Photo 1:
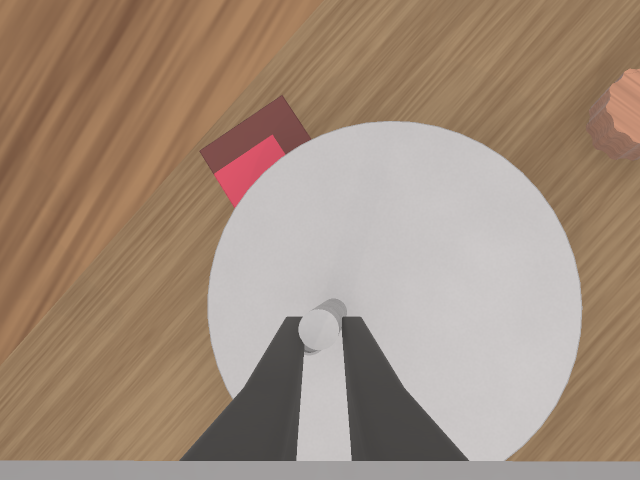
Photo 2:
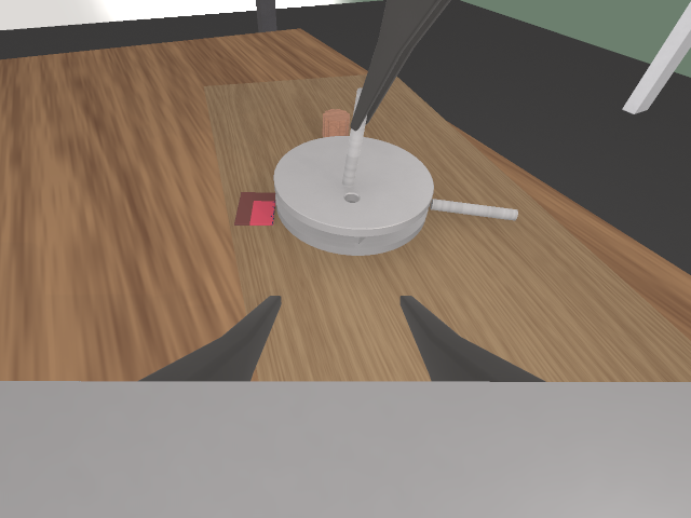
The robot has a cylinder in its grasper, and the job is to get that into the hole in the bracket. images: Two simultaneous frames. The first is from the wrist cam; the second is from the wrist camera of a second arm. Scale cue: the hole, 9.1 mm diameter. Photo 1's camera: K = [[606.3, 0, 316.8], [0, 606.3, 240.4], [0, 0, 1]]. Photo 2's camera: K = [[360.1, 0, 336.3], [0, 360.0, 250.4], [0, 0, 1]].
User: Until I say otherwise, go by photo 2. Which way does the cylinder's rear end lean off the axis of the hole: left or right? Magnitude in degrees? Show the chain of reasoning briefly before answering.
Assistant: Tip at (347, 183)
30 mm back along its center line: (355, 140)
If it were straight, that would be at (351, 140)
The difference has a component of 3.9 px right
At about 1.73 px/mm, that's 3.9 / 1.73 = 2.3 mm
Its rear end leans asin(2.3 / 30) = 4° that way, so its tip points left
Answer: 4 deg right
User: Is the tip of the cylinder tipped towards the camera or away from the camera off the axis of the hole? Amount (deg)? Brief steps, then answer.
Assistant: If it were straight, the cylinder would be seen about 55° from end-on
It's seen about 57° from end-on
Its rear end leans 57 - 55 = 2° away from the camera, so its tip points towards the camera
Answer: 2 deg towards
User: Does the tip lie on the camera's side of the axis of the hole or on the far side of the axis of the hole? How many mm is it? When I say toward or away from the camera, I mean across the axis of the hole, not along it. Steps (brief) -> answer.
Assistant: Tip at (347, 183), hole at (351, 197)
Gap along the axis ≈ 3.1 mm
Pushed straight in, it lands at (347, 187)
Its miss has a component of 9.5 px away from the camera
Scale that way ≈ 0.95 px/mm
Offset = 9.5 / 0.95 = 10.0 mm
Answer: 10.0 mm to the far side
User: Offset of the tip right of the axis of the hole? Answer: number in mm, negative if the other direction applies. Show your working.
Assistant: Tip at (347, 183), hole at (351, 197)
Gap along the axis ≈ 3.1 mm
Pushed straight in, it lands at (347, 187)
Its miss has a component of 5.4 px left
Scale that way ≈ 1.58 px/mm
Offset = 5.4 / 1.58 = 3.4 mm
Answer: -3.4
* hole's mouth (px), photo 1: (308, 337)
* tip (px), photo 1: (333, 312)
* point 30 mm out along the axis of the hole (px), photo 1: (289, 342)
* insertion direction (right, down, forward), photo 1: [0.14, 0.11, 0.98]
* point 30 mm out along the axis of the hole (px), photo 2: (356, 155)
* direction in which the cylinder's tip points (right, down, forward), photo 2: [-0.13, 0.71, 0.69]
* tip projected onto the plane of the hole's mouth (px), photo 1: (334, 312)
